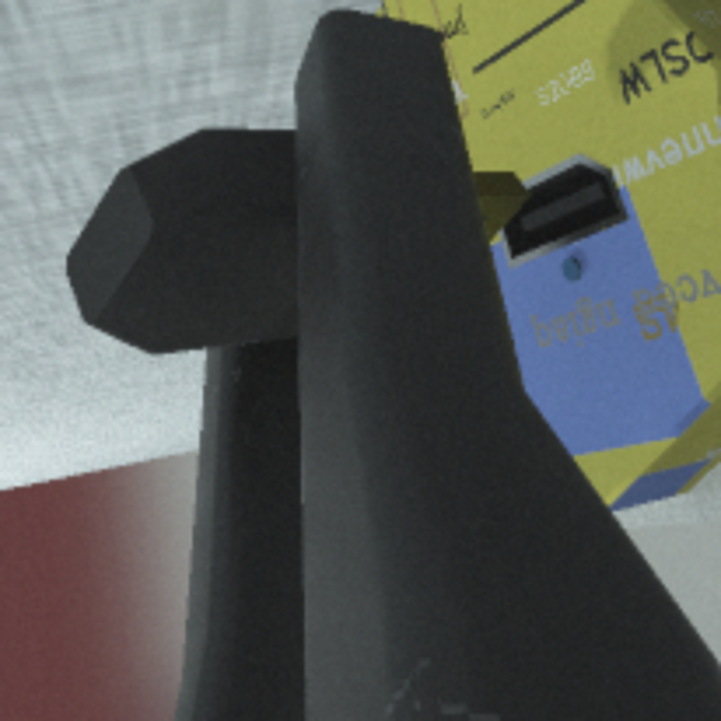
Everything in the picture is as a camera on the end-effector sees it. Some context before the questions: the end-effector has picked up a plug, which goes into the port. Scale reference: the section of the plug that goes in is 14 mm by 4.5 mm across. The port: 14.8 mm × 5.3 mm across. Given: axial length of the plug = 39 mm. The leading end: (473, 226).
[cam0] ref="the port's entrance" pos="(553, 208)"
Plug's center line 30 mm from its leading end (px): (208, 240)
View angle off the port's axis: 47°
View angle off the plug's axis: 40°
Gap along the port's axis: 6 mm
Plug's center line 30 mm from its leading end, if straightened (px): (171, 254)
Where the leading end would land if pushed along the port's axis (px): (528, 221)
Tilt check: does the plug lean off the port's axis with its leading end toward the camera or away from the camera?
Away
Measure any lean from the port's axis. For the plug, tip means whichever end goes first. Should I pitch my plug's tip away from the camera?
No.
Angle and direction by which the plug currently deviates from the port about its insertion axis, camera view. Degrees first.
22° counterclockwise
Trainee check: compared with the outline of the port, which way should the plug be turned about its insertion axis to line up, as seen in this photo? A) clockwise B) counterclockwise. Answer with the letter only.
A
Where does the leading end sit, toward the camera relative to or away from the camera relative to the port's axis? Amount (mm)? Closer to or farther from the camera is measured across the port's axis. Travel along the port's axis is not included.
Away, 4 mm
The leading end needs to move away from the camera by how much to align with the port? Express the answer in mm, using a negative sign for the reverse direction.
-4
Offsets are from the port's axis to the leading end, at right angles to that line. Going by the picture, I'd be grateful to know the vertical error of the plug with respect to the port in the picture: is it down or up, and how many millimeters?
Down, 1 mm
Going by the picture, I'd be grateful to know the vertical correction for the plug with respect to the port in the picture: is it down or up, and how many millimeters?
Up, 1 mm
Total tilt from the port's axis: 11°
